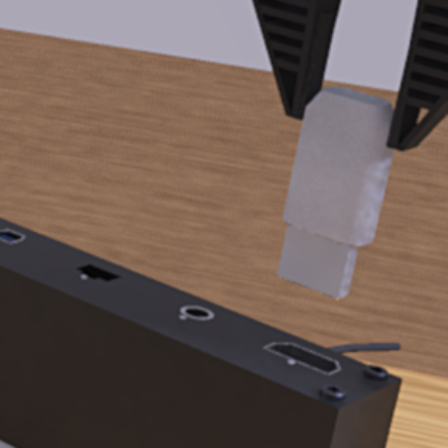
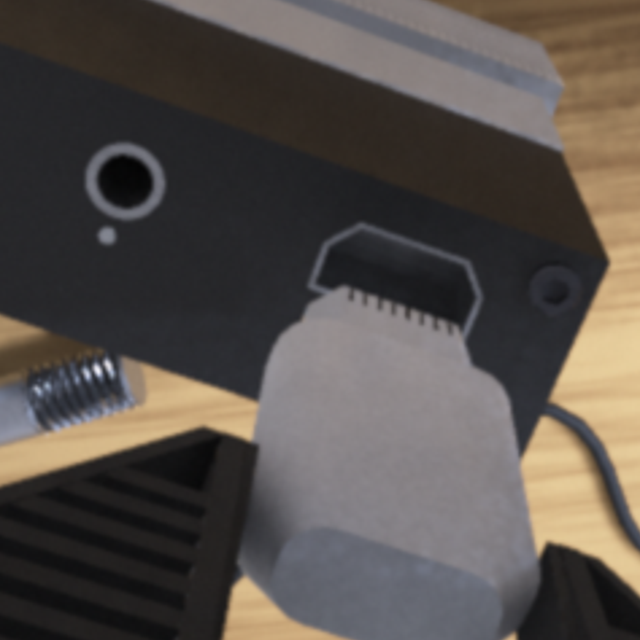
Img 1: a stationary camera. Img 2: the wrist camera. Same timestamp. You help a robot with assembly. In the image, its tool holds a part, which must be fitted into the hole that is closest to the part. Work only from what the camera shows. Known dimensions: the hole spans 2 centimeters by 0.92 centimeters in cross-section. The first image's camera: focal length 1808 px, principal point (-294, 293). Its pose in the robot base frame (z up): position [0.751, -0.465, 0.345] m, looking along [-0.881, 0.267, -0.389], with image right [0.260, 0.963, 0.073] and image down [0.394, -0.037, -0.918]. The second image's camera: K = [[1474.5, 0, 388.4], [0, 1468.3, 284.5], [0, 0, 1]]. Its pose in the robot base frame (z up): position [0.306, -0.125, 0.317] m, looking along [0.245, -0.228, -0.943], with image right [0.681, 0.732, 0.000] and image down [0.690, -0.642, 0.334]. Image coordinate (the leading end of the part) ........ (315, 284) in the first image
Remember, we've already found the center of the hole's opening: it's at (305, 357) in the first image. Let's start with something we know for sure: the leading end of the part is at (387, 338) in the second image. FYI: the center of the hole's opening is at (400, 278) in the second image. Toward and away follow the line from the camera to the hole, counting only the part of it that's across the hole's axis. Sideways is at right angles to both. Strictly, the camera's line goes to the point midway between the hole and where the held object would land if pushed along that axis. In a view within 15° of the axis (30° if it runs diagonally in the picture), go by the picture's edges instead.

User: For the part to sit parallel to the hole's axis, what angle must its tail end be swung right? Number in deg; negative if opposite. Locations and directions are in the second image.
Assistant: 0

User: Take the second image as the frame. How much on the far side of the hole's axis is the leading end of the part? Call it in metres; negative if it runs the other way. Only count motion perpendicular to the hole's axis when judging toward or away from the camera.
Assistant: -0.0005

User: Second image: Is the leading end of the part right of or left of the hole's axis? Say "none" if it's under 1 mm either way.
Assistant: left

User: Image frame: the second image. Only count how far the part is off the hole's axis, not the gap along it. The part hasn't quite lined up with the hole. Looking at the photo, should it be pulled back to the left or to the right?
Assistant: It should be pulled back to the right.
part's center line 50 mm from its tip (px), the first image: (353, 112)
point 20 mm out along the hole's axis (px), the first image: (319, 292)
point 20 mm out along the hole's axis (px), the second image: (402, 336)
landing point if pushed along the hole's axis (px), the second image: (387, 274)
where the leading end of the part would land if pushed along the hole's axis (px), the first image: (299, 354)
